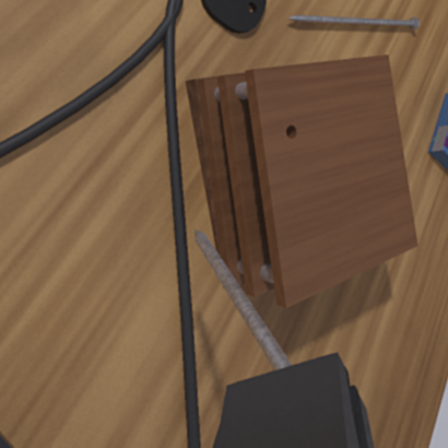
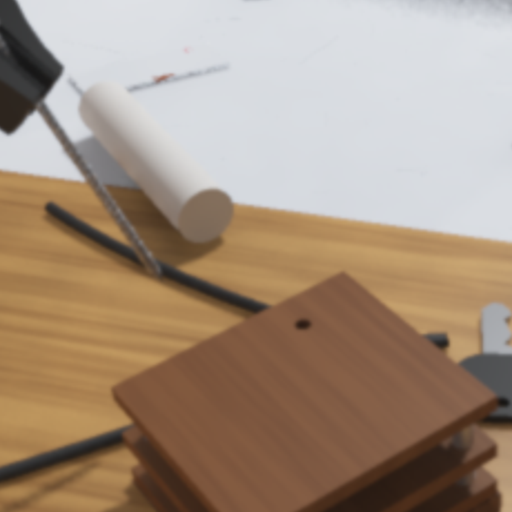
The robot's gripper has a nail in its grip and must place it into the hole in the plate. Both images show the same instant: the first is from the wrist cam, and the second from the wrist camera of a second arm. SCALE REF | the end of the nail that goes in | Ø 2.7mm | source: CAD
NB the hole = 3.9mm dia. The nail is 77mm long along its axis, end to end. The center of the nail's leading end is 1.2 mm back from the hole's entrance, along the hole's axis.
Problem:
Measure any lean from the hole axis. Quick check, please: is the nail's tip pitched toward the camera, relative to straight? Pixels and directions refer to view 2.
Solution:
Yes
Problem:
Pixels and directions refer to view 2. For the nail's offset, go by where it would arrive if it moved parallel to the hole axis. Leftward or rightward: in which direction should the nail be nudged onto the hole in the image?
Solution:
Rightward
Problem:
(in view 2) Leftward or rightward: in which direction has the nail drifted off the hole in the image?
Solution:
Leftward
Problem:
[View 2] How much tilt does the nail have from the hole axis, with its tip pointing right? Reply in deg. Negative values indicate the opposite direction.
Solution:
21
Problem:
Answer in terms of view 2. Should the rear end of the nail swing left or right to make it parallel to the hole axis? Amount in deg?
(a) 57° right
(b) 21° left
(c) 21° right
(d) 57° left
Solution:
c
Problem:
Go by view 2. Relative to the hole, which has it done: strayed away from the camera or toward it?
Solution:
away
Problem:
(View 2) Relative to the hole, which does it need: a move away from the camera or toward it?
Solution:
toward
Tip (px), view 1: (195,230)
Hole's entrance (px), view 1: (291,131)
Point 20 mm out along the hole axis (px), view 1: (341,129)
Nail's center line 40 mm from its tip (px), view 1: (259,331)
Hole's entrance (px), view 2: (302,324)
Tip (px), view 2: (162,281)
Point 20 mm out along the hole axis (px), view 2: (294,257)
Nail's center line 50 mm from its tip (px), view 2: (51,121)
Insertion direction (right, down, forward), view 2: [0.09, 0.79, 0.61]
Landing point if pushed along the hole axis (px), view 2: (163,285)
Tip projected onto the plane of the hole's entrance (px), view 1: (193,229)
